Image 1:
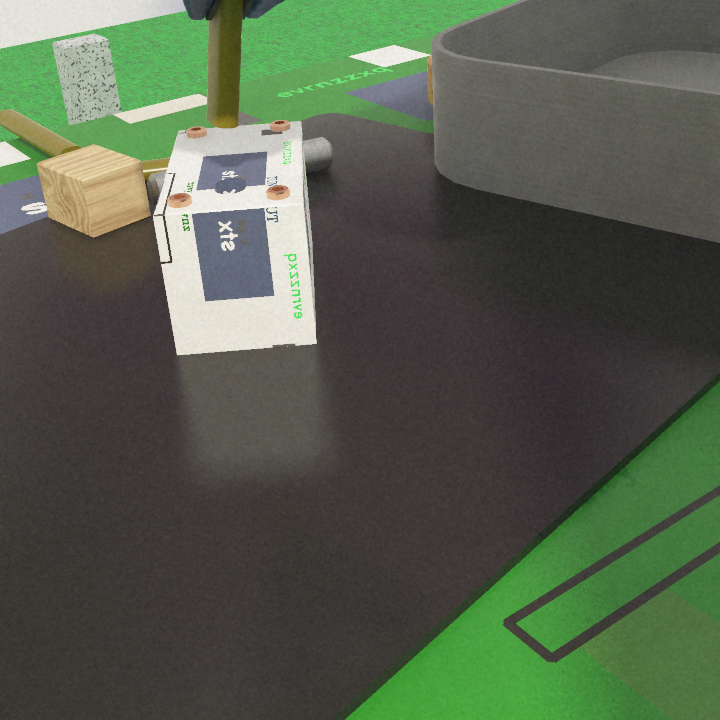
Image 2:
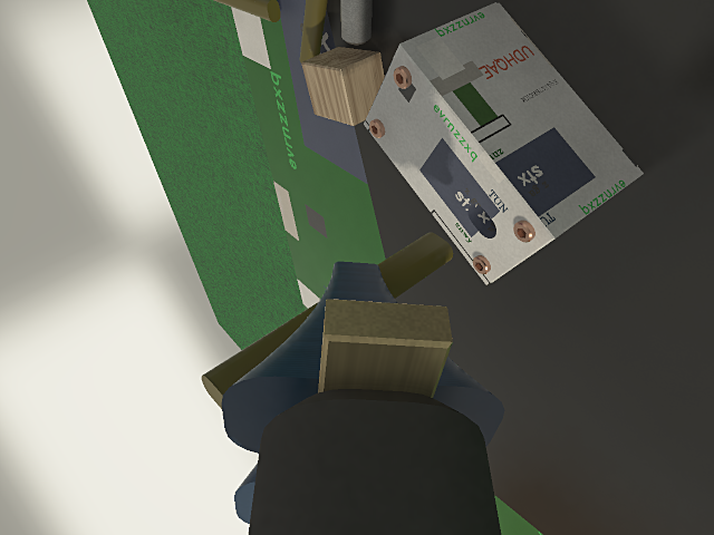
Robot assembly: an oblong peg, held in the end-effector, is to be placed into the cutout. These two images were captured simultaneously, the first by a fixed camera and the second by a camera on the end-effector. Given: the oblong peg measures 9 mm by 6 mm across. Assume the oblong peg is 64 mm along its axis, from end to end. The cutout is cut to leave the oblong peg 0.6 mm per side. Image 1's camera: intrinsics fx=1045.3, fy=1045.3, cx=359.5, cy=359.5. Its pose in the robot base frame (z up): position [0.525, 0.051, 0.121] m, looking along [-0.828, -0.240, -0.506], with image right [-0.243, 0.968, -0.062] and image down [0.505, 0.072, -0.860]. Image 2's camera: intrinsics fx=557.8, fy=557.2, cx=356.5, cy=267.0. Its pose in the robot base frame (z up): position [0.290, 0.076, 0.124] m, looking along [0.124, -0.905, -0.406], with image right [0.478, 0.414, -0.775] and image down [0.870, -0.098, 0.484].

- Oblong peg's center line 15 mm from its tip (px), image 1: (224, 54)
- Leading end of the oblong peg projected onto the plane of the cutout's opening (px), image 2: (480, 219)

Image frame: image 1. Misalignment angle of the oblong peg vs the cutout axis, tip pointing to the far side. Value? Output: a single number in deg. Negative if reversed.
2

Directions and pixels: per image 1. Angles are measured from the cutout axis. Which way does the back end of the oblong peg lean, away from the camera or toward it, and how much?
Toward the camera, 2 degrees.
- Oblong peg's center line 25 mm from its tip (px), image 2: (366, 294)

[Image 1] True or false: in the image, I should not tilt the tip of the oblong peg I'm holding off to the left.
True

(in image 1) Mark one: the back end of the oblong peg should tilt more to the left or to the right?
left
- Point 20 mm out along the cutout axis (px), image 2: (424, 258)
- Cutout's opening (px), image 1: (230, 185)
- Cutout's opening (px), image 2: (481, 221)

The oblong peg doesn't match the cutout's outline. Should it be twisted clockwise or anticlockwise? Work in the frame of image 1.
clockwise
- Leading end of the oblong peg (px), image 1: (222, 121)
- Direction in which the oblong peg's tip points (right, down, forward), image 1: [-0.10, 0.85, 0.52]
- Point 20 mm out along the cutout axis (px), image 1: (219, 100)
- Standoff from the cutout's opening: 15 mm
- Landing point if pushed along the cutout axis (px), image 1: (230, 184)
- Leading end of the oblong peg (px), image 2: (438, 246)

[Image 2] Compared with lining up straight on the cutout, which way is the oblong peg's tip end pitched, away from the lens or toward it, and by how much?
Away from the lens, 9°

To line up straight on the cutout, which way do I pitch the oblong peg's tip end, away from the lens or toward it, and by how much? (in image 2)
Toward the lens, 9°
